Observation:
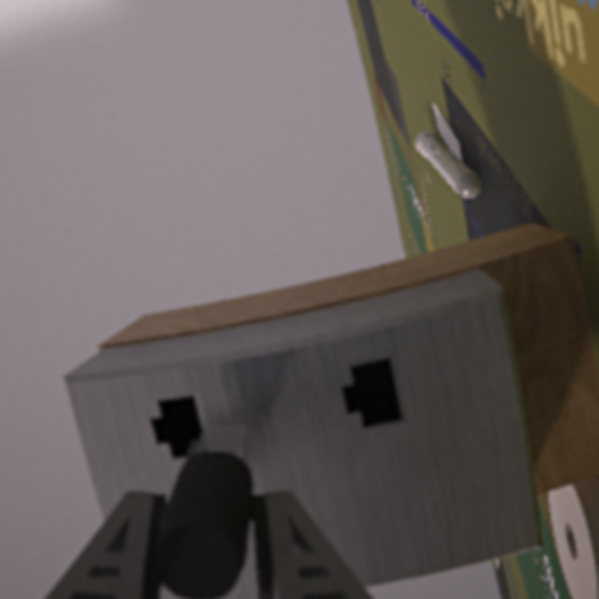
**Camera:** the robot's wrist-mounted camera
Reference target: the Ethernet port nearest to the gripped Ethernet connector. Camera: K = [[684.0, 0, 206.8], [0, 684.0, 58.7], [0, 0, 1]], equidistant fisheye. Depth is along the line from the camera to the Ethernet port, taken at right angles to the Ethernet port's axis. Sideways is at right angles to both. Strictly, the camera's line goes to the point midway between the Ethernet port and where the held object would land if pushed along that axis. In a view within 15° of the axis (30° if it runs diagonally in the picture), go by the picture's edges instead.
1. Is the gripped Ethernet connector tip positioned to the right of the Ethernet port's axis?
yes
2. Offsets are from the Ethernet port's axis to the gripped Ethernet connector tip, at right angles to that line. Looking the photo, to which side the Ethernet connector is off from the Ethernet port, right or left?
Right
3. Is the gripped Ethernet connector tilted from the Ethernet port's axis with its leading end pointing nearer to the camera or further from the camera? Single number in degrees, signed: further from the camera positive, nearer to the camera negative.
3.4
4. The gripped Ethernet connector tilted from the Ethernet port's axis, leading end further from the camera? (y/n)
yes
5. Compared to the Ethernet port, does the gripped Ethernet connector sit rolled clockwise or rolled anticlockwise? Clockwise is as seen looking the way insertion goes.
clockwise
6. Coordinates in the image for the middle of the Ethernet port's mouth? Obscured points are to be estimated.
(183, 427)
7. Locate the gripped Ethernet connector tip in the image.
(224, 453)
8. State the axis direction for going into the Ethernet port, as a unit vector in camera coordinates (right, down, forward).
[0.20, 0.16, 0.97]
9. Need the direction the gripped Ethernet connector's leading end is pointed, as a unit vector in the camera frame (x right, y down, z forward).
[0.11, 0.18, 0.98]
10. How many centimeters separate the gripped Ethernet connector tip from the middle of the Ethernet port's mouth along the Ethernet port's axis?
0.25 cm
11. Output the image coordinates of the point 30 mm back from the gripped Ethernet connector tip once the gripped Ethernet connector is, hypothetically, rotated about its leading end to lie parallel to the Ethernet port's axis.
(184, 535)
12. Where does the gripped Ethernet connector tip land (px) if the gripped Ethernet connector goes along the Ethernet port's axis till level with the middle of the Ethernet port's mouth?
(226, 448)
